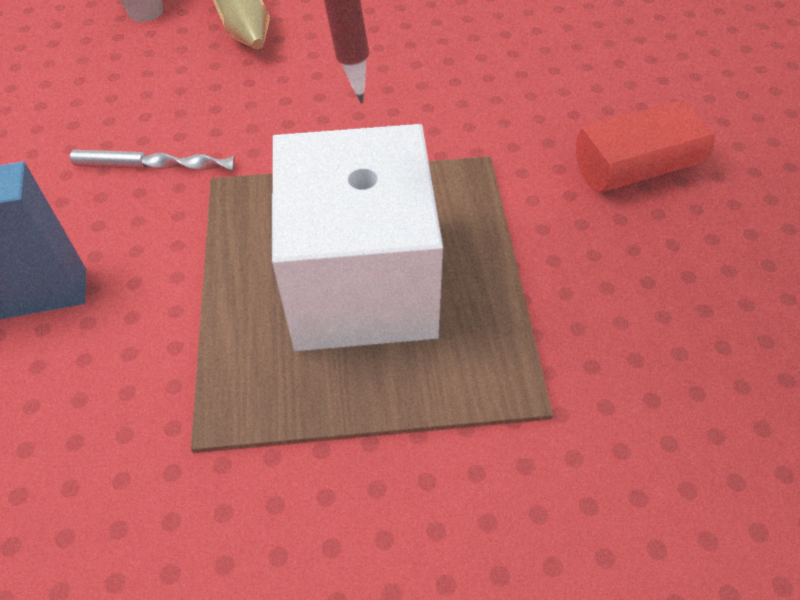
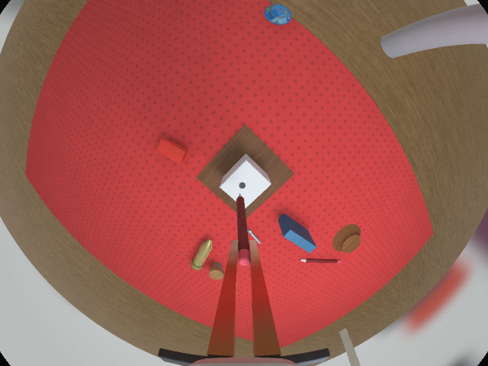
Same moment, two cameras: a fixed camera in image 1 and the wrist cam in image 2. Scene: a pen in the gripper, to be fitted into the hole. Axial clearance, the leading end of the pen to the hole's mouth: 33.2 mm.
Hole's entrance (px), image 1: (362, 179)
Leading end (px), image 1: (361, 102)
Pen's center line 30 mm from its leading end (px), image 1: (346, 24)
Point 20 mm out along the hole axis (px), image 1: (359, 138)
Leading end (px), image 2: (239, 193)
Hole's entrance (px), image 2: (242, 185)
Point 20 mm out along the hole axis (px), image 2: (242, 189)
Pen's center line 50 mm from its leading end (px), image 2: (241, 211)
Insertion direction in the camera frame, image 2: [0.00, -0.33, 0.95]
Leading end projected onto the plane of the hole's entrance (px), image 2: (240, 185)
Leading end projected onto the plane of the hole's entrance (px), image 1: (366, 173)
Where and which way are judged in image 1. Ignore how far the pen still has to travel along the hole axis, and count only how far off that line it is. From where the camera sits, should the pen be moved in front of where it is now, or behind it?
in front
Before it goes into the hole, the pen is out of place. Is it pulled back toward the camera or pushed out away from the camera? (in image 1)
Pushed out
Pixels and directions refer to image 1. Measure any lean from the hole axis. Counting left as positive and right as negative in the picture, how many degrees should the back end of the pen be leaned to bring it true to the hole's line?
-6°
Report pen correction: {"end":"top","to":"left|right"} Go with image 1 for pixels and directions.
{"end":"top","to":"right"}
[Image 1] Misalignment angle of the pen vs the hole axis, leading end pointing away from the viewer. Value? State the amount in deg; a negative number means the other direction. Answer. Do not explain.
-1
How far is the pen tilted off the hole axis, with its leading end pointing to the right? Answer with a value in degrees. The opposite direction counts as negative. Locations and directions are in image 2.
-3
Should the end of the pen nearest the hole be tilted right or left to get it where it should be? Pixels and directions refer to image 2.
right
